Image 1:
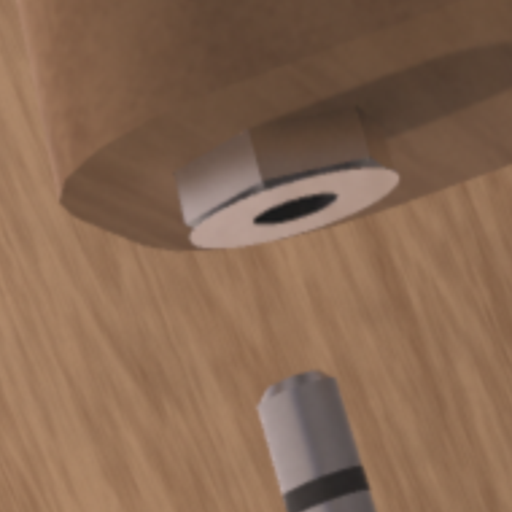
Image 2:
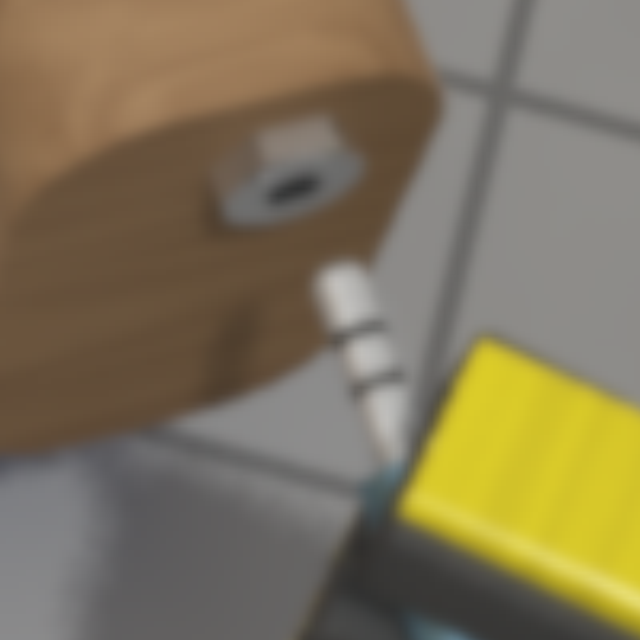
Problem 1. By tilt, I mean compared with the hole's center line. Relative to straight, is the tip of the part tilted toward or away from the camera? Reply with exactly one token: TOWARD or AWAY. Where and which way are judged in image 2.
TOWARD
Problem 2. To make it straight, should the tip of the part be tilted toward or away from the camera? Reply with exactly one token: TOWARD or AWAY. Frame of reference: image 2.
AWAY
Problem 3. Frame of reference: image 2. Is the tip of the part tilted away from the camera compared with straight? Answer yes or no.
no
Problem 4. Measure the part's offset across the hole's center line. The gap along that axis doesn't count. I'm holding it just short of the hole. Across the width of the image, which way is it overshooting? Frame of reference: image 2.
To the right.
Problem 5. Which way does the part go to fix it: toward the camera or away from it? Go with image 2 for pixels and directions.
Away from the camera, 1.8 mm.
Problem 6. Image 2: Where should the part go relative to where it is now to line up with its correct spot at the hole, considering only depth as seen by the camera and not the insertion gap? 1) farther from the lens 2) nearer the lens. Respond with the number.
1
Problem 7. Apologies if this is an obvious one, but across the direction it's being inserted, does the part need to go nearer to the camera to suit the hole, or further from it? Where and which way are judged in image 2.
further
